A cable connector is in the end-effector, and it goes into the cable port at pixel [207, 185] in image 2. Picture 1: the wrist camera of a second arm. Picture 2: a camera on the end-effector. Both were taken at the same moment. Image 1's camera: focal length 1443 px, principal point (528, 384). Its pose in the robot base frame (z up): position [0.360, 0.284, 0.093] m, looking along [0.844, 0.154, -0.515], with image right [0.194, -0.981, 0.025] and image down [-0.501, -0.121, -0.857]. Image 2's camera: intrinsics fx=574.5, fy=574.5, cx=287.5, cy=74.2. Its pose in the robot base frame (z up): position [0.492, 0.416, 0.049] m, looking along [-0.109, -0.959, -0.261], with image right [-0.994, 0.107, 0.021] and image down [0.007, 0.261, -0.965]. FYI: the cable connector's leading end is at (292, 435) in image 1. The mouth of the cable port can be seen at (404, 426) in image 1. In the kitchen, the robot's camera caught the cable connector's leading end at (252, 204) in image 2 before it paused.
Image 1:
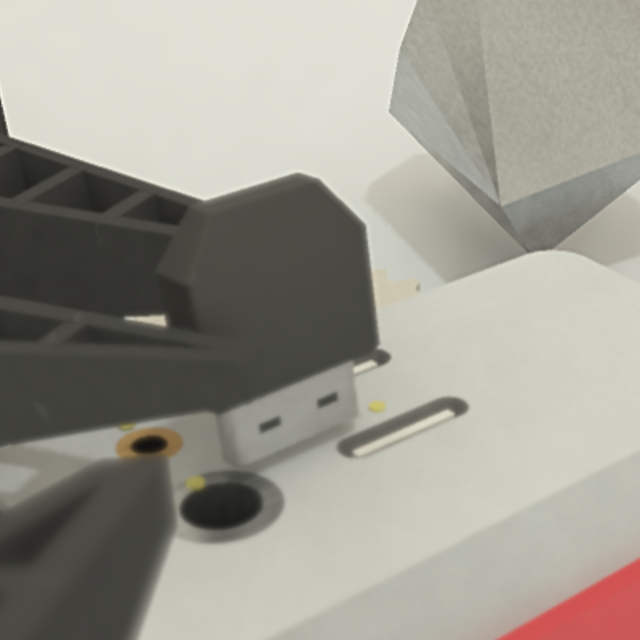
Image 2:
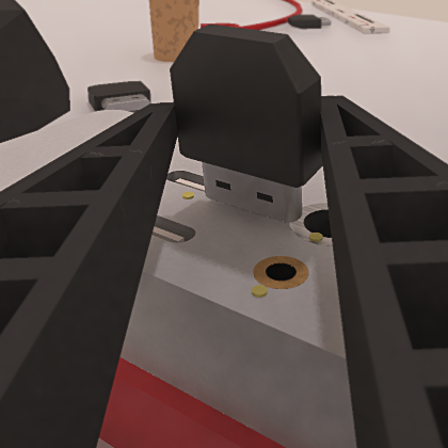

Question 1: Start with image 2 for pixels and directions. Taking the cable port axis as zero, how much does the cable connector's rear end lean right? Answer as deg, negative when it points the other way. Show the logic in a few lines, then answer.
Tip at (252, 204)
20 mm back along its center line: (244, 87)
If it were straight, that would be at (253, 82)
The difference has a component of 9.6 px left
At about 6.8 px/mm, that's 9.6 / 6.8 = 1.4 mm
Its rear end leans asin(1.4 / 20) = 4° that way, so its tip points right
Answer: -4

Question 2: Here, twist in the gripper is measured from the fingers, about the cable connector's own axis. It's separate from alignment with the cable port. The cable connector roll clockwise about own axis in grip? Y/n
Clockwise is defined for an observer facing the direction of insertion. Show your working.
Across its tip, its midline runs from (208, 190) to (300, 218)
Square in the fingers, that would run from (198, 206) to (306, 201)
So it's rolled about 30° clockwise
Answer: Yes

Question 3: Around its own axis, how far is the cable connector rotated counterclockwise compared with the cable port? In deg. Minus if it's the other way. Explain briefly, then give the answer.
Across its tip, its midline runs from (208, 190) to (300, 218)
Matched to the cable port, that would run from (209, 190) to (299, 219)
So it's rolled about 1° counterclockwise
Answer: 1

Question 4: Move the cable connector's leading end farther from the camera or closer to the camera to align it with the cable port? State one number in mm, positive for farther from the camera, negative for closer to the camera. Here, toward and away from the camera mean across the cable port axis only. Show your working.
Image 2: tip at (252, 204), cable port at (207, 185)
Image 1: tip at (292, 435), cable port at (404, 426)
Let g be the gap along the axis, d the offset away from image 2's camera, and s the offset to the right in image 2
s ≈ 7.4 mm
In image 2 it looks -3.3 mm out along the axis: 0.9 g + 0.44 d - 0.02 s = -3.3
In image 1 it looks -12.4 mm across the axis (right is positive): 0.96 d - 0.28 s = -12.4
Solving: g = 1.8 mm, d = -10.8 mm
Answer: 10.8

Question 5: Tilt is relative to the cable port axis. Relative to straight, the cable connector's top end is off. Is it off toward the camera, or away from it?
toward

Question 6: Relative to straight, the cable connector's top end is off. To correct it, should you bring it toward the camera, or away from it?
away

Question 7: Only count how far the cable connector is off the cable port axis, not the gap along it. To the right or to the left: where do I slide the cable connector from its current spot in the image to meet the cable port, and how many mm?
To the left, 7.4 mm
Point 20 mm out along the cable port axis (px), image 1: (400, 270)
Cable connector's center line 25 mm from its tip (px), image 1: (260, 223)
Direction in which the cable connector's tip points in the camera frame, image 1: [0.06, 0.90, 0.43]
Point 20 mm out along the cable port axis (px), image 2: (205, 75)
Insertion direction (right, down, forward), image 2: [-0.02, 0.97, 0.26]
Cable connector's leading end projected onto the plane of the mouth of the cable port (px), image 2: (252, 213)
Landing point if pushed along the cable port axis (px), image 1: (293, 448)
